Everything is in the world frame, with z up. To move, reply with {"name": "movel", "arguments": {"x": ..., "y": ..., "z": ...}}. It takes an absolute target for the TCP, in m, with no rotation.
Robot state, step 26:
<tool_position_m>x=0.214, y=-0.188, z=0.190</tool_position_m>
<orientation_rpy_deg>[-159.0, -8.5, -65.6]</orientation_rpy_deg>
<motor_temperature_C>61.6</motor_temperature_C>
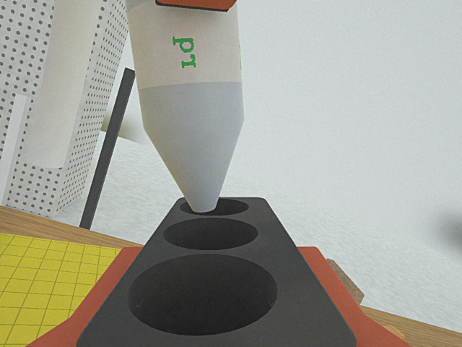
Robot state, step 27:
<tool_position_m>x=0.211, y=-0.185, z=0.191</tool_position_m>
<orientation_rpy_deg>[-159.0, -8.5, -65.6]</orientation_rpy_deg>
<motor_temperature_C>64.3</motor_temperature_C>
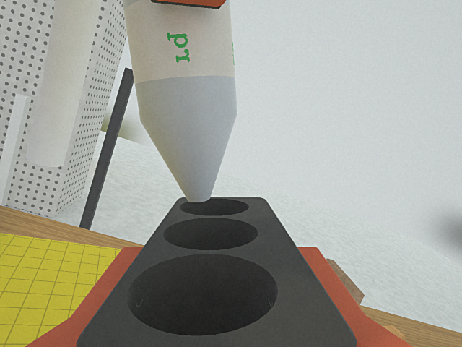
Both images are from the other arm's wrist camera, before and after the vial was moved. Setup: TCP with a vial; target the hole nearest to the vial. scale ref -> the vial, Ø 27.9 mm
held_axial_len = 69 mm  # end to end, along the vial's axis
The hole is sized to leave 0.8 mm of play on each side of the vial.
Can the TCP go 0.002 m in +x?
{"name": "movel", "arguments": {"x": 0.213, "y": -0.185, "z": 0.191}}
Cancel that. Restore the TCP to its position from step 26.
{"name": "movel", "arguments": {"x": 0.214, "y": -0.188, "z": 0.190}}
